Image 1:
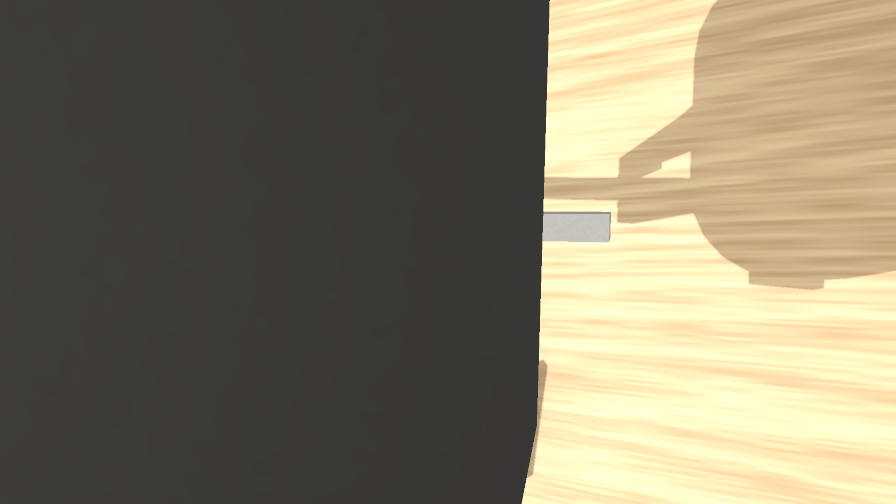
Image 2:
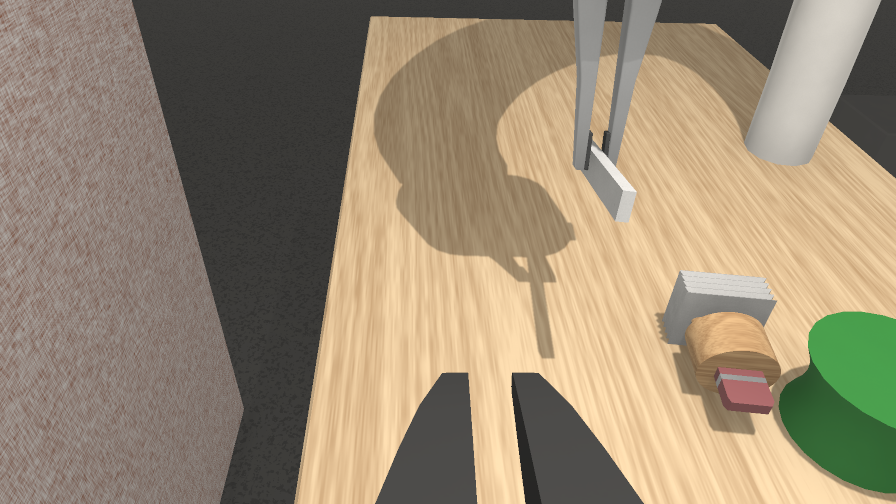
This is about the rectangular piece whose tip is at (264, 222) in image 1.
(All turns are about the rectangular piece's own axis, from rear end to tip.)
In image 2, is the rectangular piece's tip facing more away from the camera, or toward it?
Toward
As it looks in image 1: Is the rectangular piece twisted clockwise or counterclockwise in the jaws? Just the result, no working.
Counterclockwise
